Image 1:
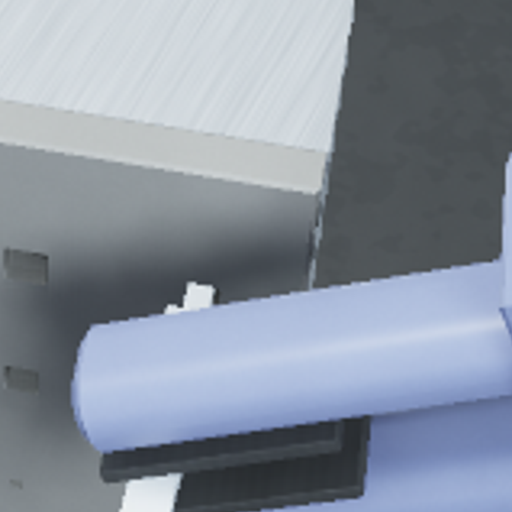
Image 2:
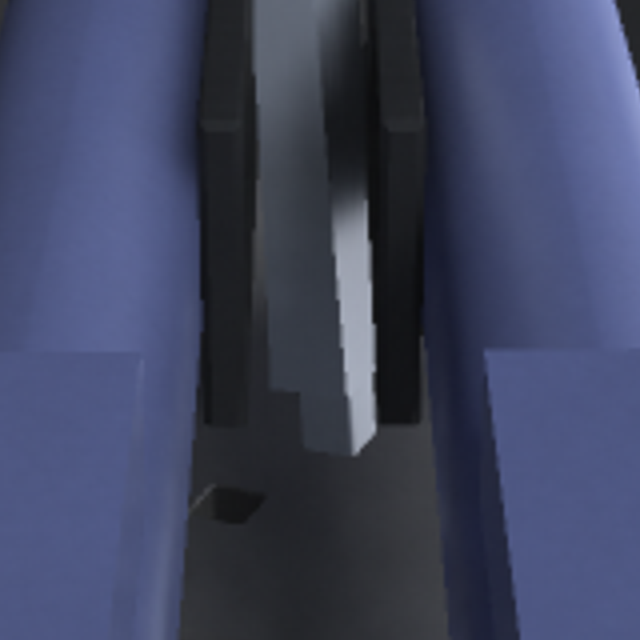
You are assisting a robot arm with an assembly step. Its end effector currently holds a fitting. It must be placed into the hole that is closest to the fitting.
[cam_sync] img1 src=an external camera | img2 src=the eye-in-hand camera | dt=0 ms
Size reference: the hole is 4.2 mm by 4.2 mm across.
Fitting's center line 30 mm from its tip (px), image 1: (160, 457)
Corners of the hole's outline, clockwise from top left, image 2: (214, 483), (267, 494), (241, 524), (187, 513)
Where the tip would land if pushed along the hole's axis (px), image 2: (342, 527)
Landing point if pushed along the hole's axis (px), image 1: (208, 258)
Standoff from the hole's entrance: 7.0 mm

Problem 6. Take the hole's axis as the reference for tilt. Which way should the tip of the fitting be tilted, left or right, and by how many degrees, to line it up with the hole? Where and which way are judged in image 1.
Left, 2 degrees

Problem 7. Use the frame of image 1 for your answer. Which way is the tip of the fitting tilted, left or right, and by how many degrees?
Right, 2 degrees

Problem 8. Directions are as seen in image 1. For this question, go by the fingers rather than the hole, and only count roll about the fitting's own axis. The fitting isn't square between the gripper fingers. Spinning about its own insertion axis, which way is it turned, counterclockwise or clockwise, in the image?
clockwise

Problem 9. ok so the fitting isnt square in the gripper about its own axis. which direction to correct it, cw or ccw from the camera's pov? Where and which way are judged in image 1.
ccw
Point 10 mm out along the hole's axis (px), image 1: (194, 346)
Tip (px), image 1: (201, 293)

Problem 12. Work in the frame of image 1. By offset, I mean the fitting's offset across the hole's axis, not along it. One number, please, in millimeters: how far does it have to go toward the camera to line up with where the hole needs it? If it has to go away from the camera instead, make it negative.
-8.9 mm

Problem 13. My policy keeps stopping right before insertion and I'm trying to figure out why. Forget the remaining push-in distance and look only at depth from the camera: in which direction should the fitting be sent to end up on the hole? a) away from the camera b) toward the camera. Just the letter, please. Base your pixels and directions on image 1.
a
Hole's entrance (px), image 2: (227, 503)

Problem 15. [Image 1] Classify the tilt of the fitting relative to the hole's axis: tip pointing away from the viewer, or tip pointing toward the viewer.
Toward

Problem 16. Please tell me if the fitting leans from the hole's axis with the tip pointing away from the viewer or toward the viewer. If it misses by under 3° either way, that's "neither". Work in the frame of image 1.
Toward
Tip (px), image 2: (339, 440)

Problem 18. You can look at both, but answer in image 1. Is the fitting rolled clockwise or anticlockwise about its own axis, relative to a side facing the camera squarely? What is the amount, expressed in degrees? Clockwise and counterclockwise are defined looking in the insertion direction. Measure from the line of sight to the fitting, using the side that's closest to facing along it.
Unclear from this view: probably between 30° clockwise and 15° anticlockwise. I'd look again from closer, or from another side.
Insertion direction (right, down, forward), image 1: [0.19, -0.69, 0.69]
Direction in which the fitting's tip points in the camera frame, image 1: [0.23, -0.73, 0.64]
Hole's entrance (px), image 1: (204, 296)
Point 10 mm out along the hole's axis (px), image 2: (220, 380)

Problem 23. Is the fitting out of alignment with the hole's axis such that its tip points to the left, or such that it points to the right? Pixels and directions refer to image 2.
Right

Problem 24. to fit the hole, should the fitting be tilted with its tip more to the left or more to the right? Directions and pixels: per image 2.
left

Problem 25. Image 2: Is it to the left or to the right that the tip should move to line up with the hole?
Left
